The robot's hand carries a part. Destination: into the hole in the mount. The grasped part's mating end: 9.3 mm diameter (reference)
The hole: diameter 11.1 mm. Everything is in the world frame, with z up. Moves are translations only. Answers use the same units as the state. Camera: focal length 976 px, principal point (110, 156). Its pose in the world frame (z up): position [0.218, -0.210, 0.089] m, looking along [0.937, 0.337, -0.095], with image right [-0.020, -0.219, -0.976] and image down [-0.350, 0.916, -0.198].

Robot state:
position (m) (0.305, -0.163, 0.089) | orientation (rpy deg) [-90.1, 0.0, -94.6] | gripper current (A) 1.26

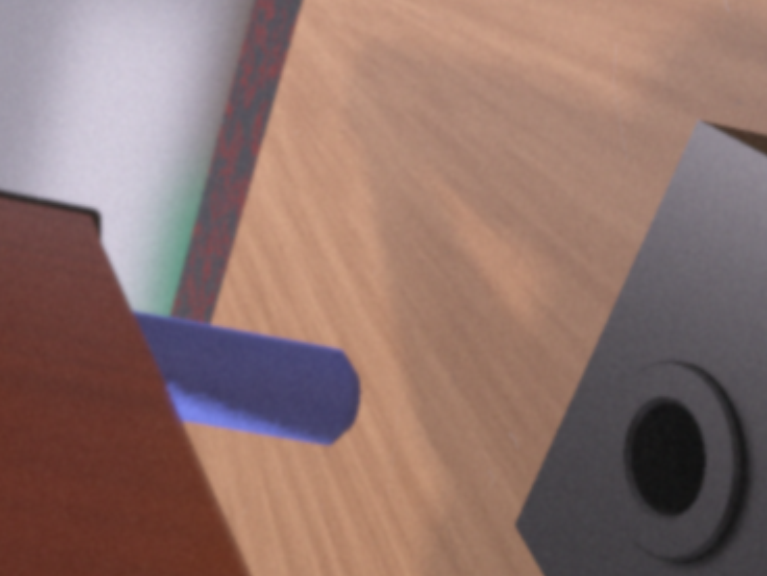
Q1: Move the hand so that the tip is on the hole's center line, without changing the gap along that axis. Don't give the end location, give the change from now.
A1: (0.000, 0.000, 0.000)
